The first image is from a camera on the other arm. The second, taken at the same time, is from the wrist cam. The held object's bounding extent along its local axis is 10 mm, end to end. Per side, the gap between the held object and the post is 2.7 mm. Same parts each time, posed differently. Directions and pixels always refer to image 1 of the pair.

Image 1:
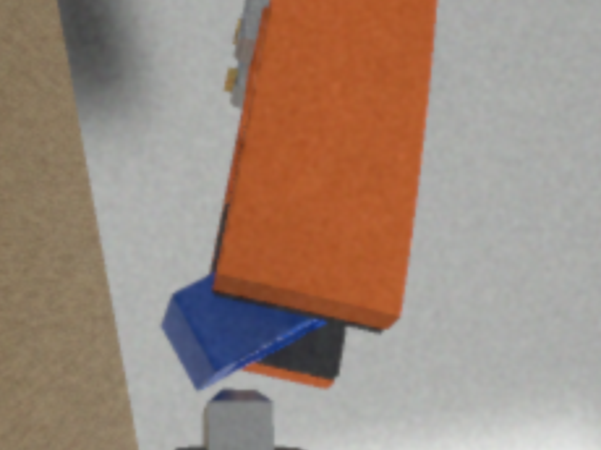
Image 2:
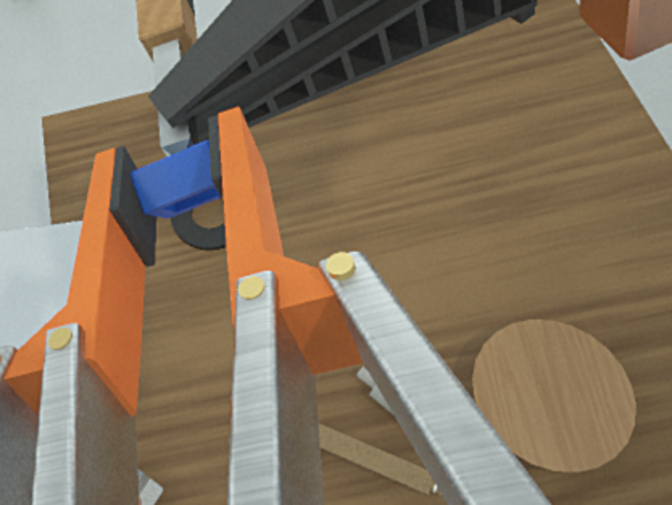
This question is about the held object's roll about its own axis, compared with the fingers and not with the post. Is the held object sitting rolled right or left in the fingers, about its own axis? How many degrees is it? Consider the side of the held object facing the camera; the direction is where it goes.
1° left
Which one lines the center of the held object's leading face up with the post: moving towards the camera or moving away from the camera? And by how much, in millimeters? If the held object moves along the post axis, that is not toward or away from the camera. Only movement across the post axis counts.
0.4 mm away

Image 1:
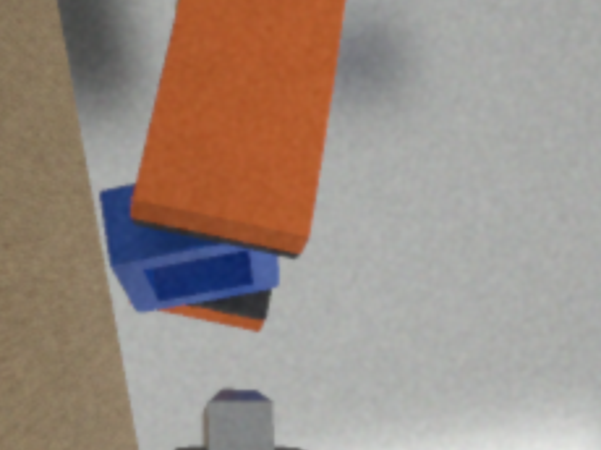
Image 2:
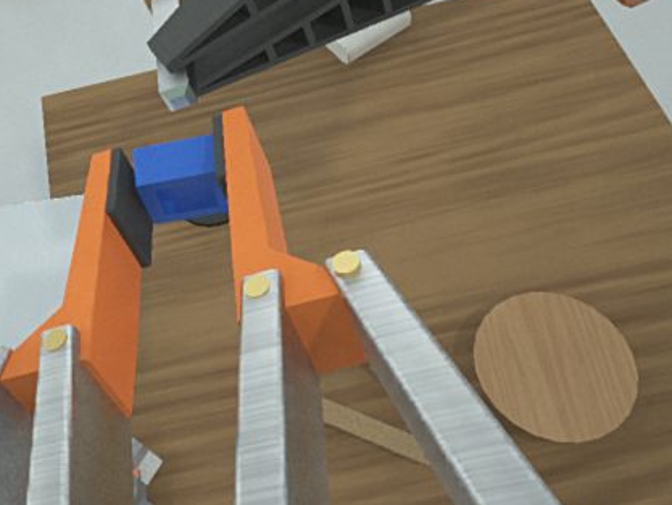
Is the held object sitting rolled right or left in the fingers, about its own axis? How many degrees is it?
10° left
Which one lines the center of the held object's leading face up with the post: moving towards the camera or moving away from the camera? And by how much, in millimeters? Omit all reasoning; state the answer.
1.6 mm towards

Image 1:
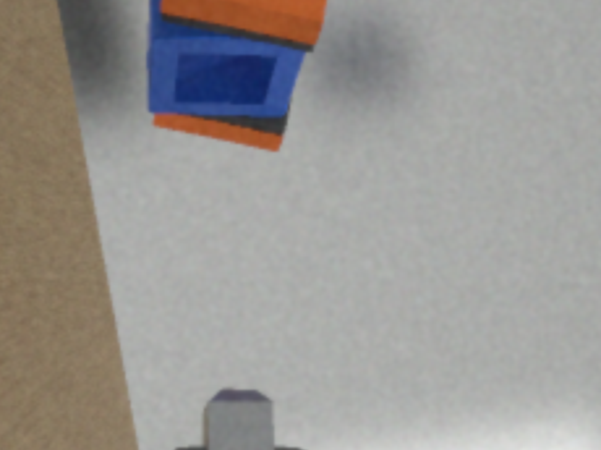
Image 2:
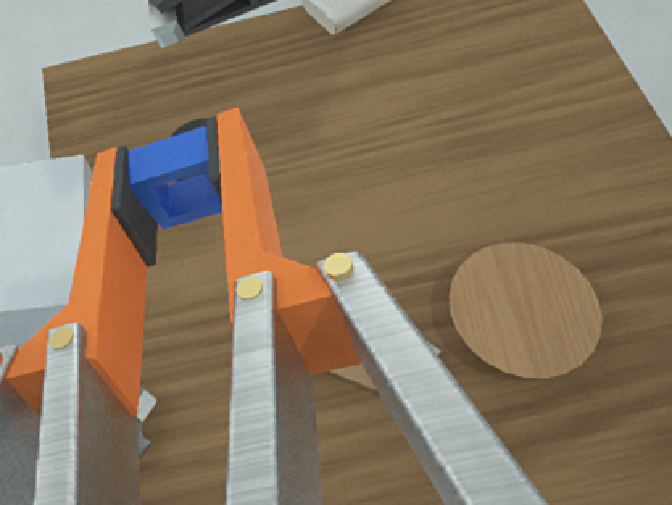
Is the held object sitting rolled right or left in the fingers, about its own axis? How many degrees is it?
0°
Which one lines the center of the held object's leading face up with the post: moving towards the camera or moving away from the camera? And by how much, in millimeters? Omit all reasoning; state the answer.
0.0 mm

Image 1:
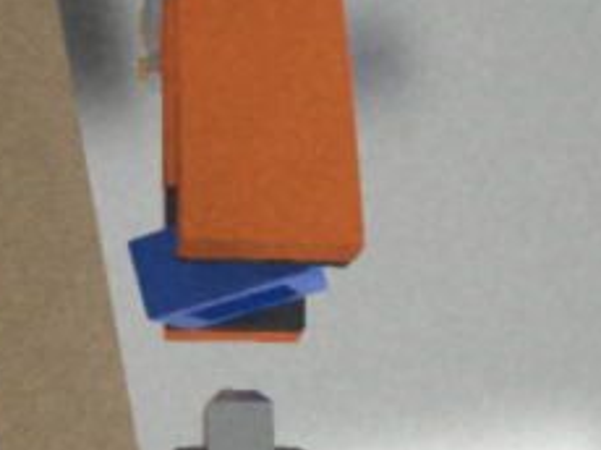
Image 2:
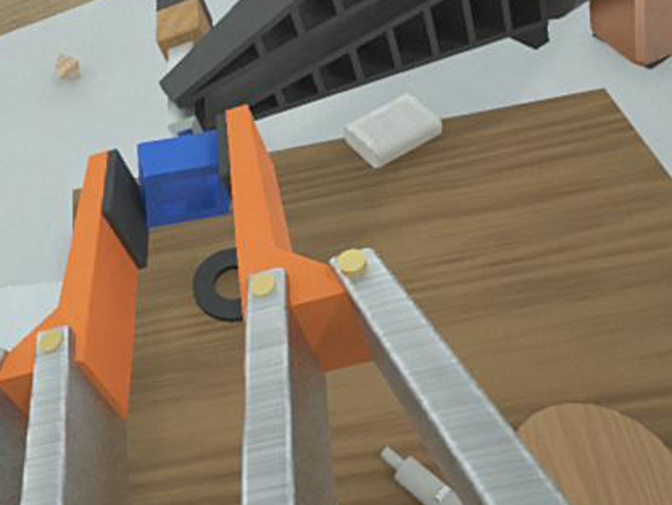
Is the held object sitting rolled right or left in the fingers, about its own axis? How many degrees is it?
22° left
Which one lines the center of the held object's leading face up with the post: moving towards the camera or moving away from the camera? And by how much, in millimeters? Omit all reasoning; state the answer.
1.5 mm towards
